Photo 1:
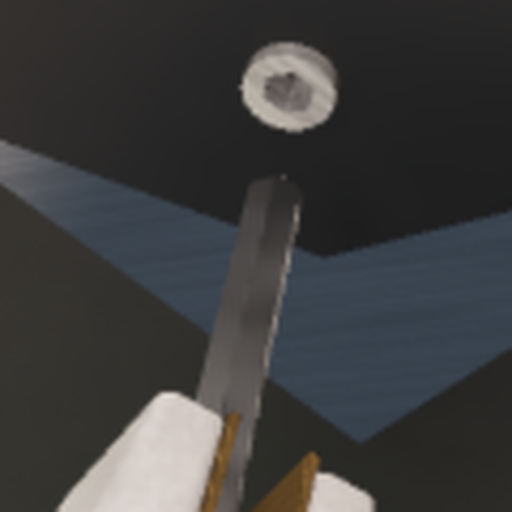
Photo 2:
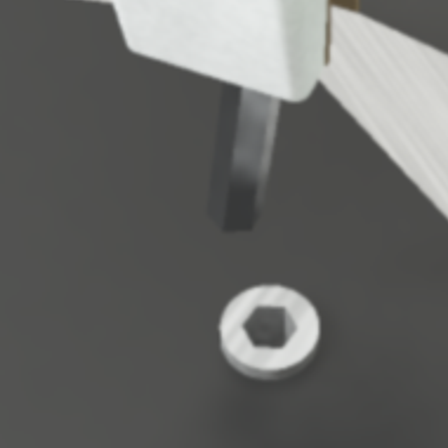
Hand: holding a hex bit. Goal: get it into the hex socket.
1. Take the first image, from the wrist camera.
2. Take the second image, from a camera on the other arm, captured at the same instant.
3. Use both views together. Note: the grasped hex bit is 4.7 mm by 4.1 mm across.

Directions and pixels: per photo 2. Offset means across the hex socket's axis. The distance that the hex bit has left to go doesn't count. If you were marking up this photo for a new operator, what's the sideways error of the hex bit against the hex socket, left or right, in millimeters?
Left, 2.9 mm
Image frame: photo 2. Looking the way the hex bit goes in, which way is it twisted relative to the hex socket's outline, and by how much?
Counterclockwise, 10°
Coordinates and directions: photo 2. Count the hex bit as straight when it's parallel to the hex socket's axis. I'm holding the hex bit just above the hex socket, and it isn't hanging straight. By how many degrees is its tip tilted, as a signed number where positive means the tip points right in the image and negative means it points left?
-6°
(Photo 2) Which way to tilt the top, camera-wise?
Toward the camera.
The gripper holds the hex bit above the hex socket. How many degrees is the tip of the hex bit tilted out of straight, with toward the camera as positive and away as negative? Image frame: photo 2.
+3°
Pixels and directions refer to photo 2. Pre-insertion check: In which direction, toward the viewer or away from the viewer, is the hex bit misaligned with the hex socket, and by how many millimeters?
Away from the viewer, 2.0 mm
